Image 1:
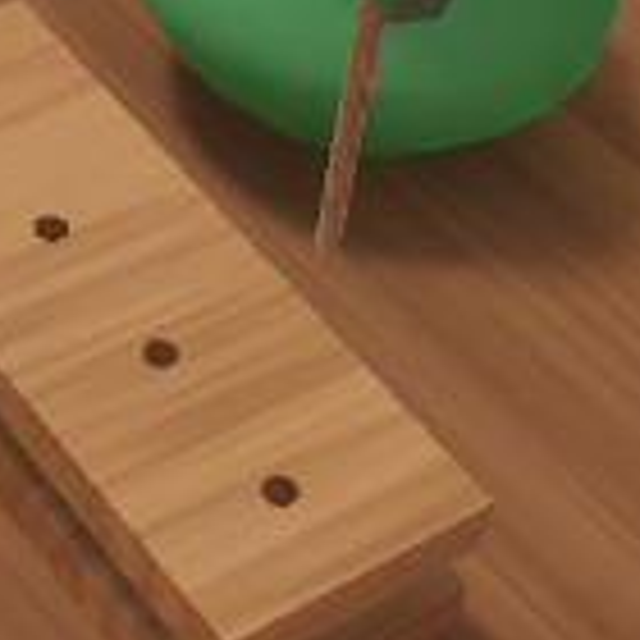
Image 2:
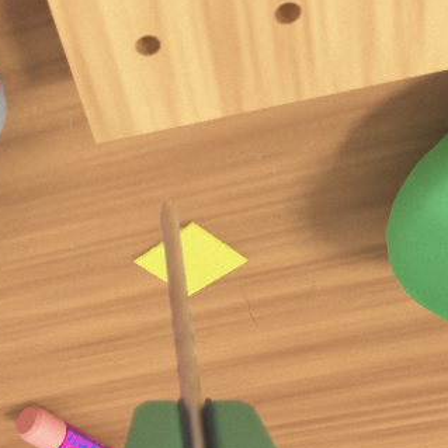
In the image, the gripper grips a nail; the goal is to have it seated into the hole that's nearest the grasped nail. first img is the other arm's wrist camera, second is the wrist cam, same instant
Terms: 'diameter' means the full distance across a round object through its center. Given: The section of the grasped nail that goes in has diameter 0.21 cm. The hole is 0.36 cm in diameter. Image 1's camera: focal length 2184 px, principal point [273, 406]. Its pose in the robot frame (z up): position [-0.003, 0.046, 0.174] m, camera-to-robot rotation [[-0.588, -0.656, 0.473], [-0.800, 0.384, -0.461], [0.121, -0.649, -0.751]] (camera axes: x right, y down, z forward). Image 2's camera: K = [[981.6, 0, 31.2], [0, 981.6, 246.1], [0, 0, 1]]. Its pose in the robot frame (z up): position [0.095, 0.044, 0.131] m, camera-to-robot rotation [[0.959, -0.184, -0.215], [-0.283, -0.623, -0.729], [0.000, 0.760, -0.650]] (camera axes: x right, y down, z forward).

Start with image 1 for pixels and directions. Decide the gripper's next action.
It's lined up and straight, so push it straight in.
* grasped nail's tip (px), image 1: [322, 268]
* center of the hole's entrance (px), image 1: [280, 490]
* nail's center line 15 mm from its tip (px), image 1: [349, 131]
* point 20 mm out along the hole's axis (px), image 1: [309, 343]
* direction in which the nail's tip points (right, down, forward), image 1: [-0.12, 0.65, 0.75]
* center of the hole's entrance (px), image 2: [147, 46]
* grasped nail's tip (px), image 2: [166, 195]
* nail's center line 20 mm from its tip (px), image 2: [183, 329]
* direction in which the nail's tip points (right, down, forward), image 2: [0.00, -0.76, 0.65]
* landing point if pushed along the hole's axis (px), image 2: [148, 45]
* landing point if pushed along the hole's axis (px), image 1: [278, 490]
